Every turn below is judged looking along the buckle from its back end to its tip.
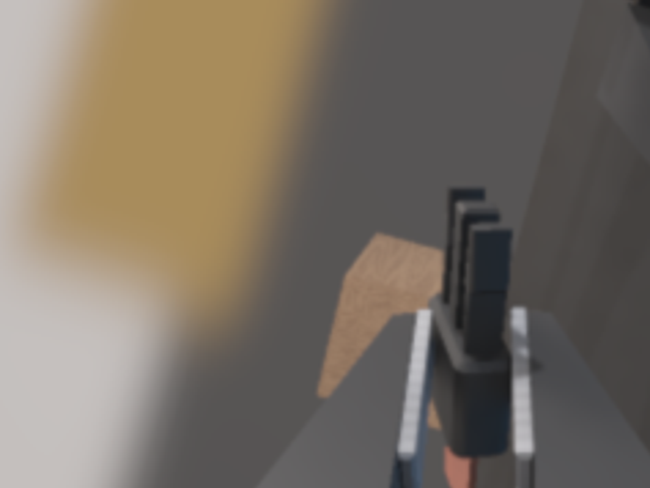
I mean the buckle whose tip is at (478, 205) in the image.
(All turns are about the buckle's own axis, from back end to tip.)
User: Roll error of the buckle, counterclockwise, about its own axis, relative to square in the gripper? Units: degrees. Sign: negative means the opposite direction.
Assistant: -14.3
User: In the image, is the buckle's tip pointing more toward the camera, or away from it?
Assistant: Toward
